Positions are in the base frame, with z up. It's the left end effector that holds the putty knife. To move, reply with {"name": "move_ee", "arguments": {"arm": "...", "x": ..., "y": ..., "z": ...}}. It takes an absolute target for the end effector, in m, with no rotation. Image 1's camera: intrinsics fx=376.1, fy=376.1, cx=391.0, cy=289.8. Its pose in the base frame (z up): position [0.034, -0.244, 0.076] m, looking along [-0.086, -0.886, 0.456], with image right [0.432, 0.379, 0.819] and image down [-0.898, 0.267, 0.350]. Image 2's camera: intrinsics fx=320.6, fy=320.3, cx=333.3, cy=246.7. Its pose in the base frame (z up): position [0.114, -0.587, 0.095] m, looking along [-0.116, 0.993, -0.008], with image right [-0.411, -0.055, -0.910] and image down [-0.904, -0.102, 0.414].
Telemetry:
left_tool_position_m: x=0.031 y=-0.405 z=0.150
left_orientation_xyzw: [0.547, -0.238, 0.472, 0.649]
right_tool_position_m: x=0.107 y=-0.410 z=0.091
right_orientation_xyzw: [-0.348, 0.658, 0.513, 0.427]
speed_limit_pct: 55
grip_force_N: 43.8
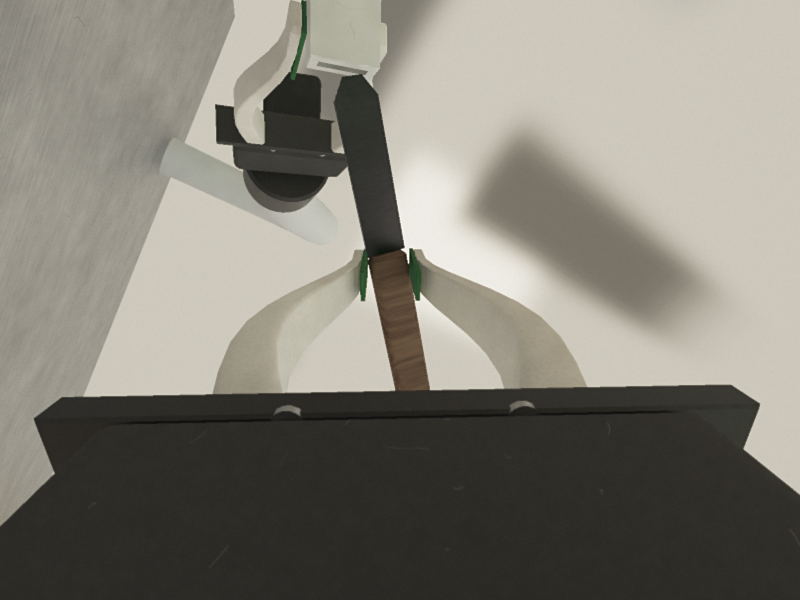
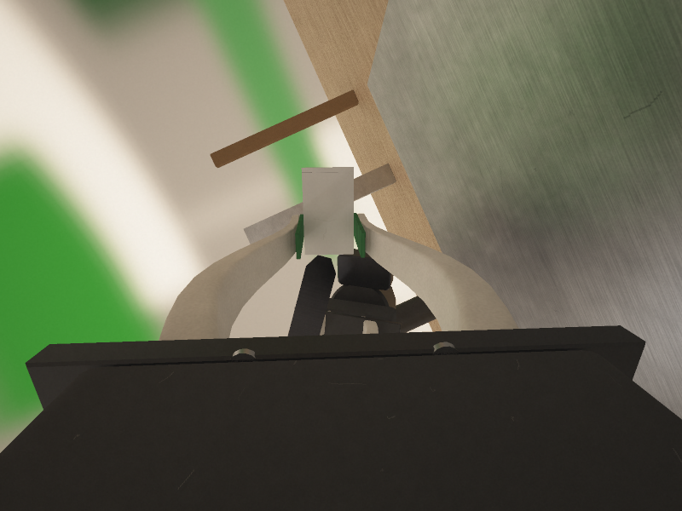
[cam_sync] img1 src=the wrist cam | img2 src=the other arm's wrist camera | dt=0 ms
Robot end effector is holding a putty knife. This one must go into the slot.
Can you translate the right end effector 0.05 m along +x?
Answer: {"name": "move_ee", "arguments": {"arm": "right", "x": 0.157, "y": -0.410, "z": 0.091}}
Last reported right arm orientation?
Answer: [-0.348, 0.658, 0.513, 0.427]
